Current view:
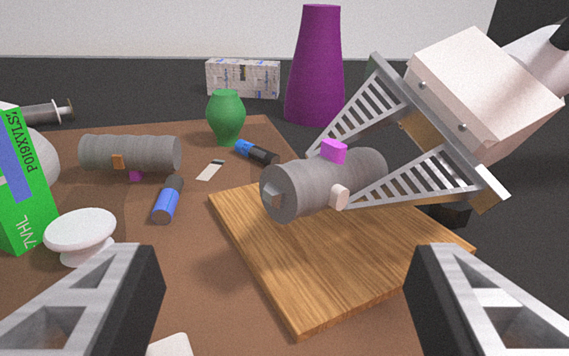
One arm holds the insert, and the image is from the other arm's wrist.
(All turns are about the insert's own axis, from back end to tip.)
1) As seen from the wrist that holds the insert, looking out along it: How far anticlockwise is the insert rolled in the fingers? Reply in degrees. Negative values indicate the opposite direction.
-28

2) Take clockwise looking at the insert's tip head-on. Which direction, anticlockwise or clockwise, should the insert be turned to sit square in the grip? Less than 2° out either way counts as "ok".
clockwise

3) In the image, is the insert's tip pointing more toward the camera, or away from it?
toward
